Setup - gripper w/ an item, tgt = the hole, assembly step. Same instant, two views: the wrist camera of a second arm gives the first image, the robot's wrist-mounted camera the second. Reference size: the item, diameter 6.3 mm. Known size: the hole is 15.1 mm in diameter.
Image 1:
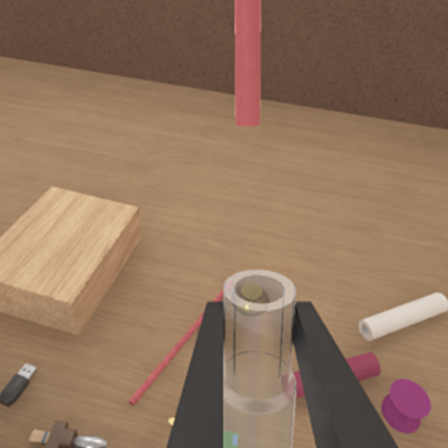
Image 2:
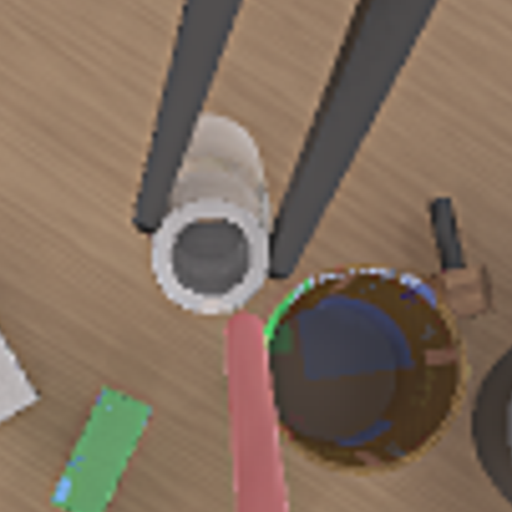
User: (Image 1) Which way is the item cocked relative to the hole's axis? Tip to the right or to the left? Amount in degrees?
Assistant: right, 1°
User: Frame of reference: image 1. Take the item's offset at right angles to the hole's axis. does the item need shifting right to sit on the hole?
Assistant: yes
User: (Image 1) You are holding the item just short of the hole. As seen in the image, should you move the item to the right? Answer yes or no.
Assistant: Yes
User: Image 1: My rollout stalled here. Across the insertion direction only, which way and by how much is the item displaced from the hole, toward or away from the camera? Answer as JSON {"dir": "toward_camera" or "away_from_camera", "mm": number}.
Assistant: {"dir": "toward_camera", "mm": 1.6}
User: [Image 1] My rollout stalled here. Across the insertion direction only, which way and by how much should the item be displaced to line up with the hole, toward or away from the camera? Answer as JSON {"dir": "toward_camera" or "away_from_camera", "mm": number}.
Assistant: {"dir": "away_from_camera", "mm": 1.6}
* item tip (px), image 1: x=247, y=124
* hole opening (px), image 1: x=259, y=288
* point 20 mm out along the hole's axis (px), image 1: x=261, y=227
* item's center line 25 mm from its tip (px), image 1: x=247, y=22
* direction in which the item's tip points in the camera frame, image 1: [0.02, 0.96, 0.27]
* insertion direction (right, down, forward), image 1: [0.00, 0.95, 0.31]
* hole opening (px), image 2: x=211, y=257
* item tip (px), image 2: x=244, y=331
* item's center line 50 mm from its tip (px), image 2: x=256, y=450
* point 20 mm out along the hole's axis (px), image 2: x=212, y=283
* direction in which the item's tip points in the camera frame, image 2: [0.01, -0.31, 0.95]
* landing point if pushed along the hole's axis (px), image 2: x=235, y=258
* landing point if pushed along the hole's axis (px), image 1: x=244, y=290
